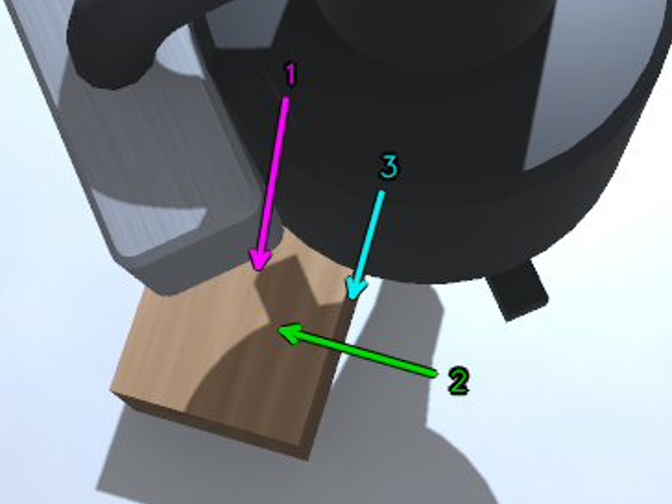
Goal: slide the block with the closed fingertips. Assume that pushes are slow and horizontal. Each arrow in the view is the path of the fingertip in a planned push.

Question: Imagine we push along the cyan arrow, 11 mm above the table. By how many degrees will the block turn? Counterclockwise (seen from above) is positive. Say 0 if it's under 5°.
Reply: -23
